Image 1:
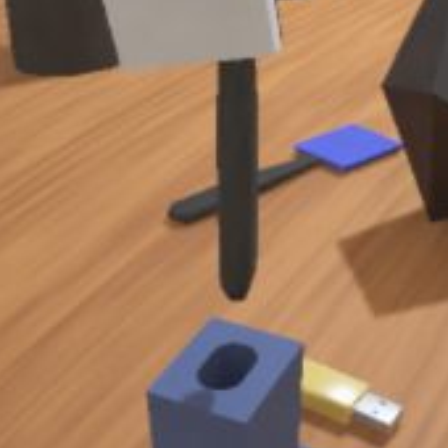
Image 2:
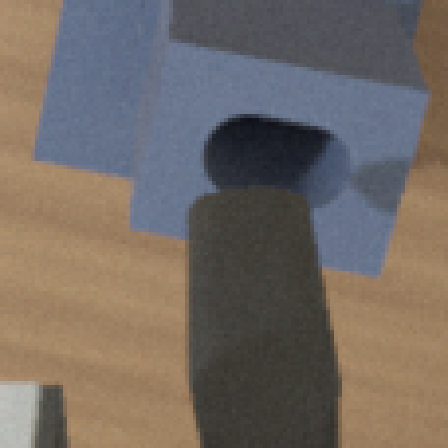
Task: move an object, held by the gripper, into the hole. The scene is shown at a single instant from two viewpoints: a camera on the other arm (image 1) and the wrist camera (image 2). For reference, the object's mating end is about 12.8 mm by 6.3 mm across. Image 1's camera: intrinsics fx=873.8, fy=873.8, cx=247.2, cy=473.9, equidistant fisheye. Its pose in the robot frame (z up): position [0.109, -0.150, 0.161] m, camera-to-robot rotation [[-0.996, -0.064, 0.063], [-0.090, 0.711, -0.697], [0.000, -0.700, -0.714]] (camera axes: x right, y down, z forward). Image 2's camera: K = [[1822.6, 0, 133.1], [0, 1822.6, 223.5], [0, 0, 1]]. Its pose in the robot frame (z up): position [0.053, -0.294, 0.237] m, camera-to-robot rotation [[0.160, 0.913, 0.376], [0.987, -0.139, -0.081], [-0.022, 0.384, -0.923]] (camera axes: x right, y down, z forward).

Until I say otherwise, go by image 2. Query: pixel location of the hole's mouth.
[277, 162]

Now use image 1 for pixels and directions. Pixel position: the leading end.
[238, 291]

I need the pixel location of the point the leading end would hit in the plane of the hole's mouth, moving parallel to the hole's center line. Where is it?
[239, 355]

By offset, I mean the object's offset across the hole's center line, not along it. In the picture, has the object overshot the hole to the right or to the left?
It has overshot to the right.

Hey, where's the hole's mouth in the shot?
[227, 365]

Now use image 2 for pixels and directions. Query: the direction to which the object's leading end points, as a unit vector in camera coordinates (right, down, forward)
[0.02, -0.39, 0.92]

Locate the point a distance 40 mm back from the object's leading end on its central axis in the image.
[264, 386]

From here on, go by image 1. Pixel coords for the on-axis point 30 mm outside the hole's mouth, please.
[225, 242]

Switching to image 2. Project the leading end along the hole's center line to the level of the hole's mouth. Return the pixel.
[242, 149]

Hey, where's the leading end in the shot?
[247, 204]

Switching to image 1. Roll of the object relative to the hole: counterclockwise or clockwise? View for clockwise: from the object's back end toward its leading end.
counterclockwise

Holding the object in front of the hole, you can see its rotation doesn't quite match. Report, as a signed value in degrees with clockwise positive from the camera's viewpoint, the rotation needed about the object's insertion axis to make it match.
+14 degrees

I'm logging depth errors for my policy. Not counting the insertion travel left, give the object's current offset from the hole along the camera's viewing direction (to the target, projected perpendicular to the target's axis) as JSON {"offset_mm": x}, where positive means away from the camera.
{"offset_mm": 3.4}

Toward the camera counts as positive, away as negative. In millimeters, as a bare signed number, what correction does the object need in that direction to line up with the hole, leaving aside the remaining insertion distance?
3.4

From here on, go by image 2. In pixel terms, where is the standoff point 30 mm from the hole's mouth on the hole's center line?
[293, 272]
